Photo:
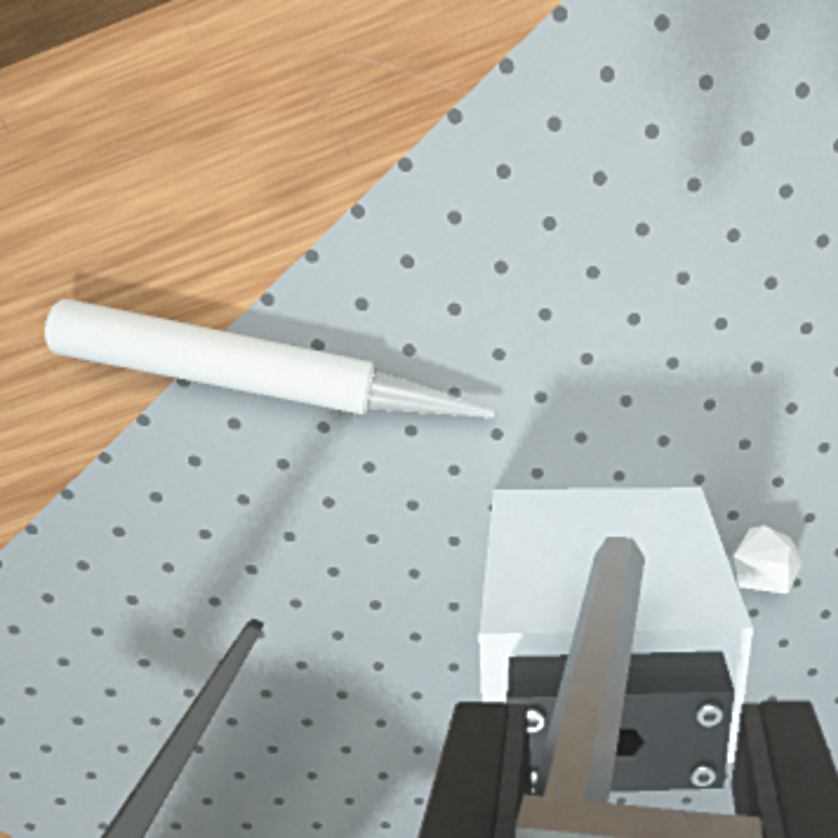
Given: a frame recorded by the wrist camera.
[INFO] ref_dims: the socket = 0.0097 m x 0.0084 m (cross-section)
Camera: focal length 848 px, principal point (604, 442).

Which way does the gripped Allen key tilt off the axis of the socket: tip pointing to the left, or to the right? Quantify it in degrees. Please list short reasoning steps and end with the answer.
Tip at (620, 554)
50 mm back along its center line: (579, 752)
If it were straight, that would be at (653, 764)
The difference has a component of 71.6 px to the left
At about 7.68 px/mm, that's 71.6 / 7.68 = 9.3 mm
Its back end leans asin(9.3 / 50) = 11° that way, so its tip points to the right
Answer: Right, 11 degrees
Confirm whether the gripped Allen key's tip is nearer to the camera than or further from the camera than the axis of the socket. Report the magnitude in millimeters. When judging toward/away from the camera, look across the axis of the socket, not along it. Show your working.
Tip at (620, 554), socket at (623, 743)
Gap along the axis ≈ 11.6 mm
Pushed straight in, it lands at (615, 522)
Its miss has a component of 219.4 px nearer to the camera
Scale that way ≈ 3.79 px/mm
Offset = 219.4 / 3.79 = 57.9 mm
Answer: Nearer, 57.9 mm
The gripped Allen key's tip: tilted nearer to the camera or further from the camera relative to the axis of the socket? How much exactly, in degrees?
Further, 3 degrees
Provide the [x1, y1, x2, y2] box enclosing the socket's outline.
[602, 729, 643, 758]
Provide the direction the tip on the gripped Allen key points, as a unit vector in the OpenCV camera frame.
[0.12, -0.39, 0.91]
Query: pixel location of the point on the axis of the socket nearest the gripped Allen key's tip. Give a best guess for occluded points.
(627, 784)
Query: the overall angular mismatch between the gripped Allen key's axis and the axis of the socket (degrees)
11 degrees
